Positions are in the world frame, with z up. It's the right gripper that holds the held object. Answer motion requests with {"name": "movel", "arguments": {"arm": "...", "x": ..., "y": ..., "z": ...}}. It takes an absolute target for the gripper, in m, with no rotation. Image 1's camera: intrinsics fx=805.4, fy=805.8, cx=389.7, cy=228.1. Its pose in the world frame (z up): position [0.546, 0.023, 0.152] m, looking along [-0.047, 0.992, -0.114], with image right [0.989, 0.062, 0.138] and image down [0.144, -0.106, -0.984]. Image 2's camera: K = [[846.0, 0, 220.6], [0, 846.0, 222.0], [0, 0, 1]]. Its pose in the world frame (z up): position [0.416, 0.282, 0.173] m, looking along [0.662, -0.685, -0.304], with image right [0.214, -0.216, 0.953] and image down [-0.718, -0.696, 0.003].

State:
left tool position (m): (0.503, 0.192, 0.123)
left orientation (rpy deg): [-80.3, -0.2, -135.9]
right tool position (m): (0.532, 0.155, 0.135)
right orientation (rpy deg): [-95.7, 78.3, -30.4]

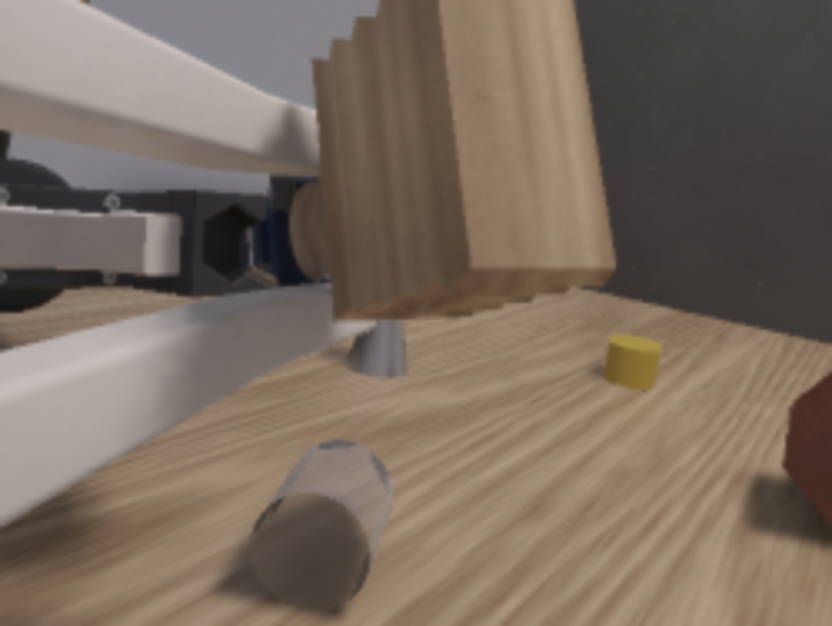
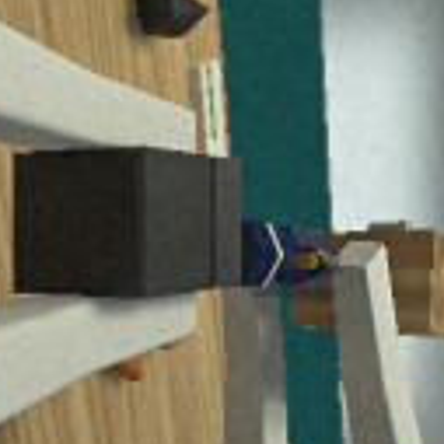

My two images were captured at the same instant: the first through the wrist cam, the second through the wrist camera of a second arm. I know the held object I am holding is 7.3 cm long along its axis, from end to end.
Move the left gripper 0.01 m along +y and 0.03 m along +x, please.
{"name": "movel", "arguments": {"arm": "left", "x": 0.533, "y": 0.202, "z": 0.123}}
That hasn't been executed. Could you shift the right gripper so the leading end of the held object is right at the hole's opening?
{"name": "movel", "arguments": {"arm": "right", "x": 0.521, "y": 0.174, "z": 0.133}}
